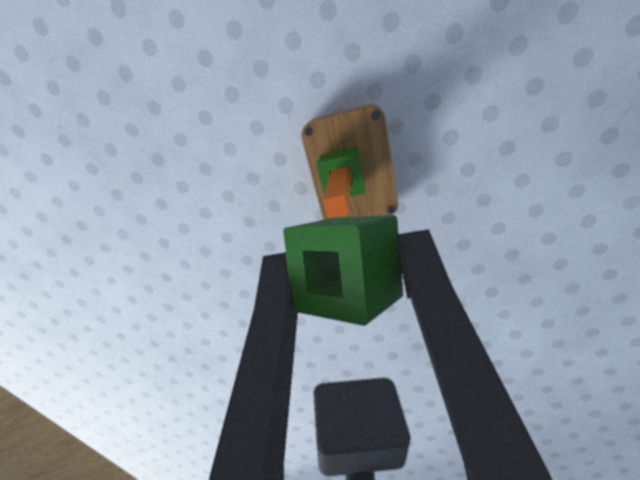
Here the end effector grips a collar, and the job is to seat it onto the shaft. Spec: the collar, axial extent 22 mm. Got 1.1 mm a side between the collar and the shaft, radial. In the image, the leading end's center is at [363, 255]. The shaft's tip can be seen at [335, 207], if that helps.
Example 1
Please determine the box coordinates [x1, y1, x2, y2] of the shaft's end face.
[323, 195, 348, 218]
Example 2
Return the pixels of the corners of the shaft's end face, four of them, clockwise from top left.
[323, 199], [344, 195], [348, 214], [328, 218]
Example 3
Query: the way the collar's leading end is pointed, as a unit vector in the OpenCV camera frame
[0.62, -0.16, 0.77]
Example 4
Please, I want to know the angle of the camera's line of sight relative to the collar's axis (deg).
33°
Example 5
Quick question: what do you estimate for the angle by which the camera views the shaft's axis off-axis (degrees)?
22°
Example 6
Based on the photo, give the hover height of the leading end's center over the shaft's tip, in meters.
0.0489 m
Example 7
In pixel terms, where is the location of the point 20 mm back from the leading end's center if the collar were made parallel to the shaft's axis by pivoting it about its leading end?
[365, 295]
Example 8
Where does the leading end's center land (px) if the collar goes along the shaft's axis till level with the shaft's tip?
[362, 199]
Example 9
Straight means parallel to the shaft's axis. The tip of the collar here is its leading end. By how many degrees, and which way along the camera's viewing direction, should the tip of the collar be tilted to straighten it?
13° toward the camera
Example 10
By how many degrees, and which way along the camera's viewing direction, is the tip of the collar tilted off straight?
13° away from the camera
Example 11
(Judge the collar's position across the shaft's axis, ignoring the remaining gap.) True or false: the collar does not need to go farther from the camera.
False
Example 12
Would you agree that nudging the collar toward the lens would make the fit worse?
Yes
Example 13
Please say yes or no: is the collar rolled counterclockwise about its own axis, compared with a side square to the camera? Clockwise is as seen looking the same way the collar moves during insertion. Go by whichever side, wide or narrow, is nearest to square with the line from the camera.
no
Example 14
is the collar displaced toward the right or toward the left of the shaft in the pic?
toward the right
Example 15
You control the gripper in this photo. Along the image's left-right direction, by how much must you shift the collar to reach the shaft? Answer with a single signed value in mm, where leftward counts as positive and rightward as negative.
+11.7 mm
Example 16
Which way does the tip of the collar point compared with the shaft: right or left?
Right
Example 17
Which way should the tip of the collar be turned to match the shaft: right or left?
Left
